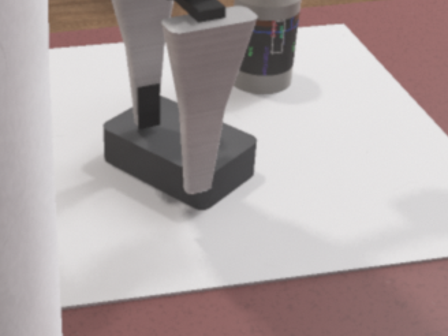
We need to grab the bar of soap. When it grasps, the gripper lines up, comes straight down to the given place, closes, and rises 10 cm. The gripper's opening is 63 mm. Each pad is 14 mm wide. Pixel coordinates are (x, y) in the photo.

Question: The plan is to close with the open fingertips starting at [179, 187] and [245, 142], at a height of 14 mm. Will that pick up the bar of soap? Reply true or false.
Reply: true
